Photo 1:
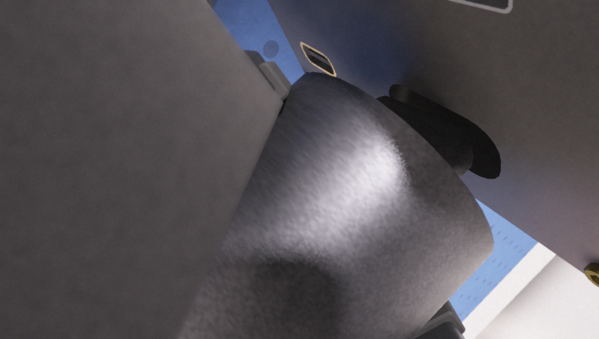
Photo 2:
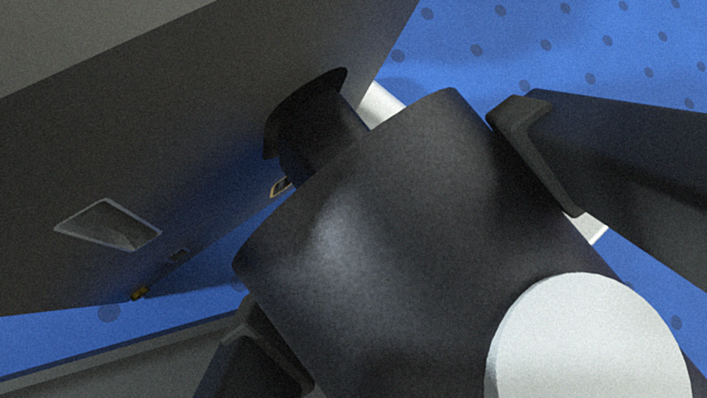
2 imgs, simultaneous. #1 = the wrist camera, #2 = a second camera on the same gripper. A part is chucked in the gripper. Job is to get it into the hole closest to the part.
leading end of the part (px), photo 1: (421, 128)
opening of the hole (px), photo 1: (438, 129)
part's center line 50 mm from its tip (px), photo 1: (269, 274)
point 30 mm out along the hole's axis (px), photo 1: (340, 210)
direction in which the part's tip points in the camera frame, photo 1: [0.73, -0.67, 0.12]
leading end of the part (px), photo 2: (305, 132)
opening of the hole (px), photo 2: (301, 119)
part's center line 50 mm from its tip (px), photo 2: (458, 323)
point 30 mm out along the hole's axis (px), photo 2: (391, 237)
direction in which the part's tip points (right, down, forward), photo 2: [-0.62, -0.78, 0.11]
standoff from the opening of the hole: 1.8 mm
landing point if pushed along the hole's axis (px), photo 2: (300, 125)
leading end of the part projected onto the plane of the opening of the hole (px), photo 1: (427, 123)
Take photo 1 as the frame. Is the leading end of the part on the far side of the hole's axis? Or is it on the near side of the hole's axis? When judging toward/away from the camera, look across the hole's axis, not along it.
far side
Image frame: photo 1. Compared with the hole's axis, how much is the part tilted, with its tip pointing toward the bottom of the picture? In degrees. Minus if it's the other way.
-4
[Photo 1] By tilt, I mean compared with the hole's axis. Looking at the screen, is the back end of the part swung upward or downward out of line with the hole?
downward
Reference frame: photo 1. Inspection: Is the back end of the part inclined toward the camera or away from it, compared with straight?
The back end is inclined 3° toward the camera.
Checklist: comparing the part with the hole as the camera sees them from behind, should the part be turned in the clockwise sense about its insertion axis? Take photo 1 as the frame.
Yes
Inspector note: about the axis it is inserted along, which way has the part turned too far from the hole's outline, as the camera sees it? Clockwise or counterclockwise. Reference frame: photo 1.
counterclockwise
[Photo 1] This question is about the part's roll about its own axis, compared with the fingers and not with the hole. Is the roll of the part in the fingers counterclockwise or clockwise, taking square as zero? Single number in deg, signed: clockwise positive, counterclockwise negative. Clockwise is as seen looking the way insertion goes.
30
